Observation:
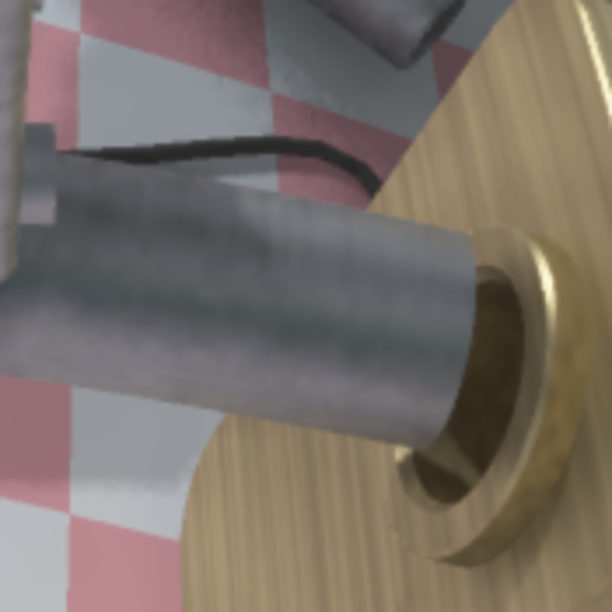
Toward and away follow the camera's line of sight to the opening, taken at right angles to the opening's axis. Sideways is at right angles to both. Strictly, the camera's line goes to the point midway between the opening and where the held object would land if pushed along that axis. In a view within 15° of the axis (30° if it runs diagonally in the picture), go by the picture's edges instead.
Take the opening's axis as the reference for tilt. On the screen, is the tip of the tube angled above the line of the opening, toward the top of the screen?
Yes
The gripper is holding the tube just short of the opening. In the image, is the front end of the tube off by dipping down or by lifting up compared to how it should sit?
up
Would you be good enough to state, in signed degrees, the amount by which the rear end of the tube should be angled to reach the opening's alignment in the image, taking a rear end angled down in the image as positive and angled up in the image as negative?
-4.3°
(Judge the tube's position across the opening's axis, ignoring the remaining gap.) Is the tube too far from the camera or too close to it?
Too close to the camera, by 1.0 mm.
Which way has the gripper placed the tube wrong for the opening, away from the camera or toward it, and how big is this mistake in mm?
Toward the camera, 1.0 mm.
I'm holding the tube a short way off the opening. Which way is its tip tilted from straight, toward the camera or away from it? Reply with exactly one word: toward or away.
toward
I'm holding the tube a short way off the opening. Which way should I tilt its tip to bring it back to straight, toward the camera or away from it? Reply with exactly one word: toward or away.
away
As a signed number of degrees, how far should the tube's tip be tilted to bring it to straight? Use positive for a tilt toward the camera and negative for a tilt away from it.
-10.9°
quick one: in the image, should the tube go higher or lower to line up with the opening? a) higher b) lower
b
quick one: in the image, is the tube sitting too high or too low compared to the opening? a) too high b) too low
a
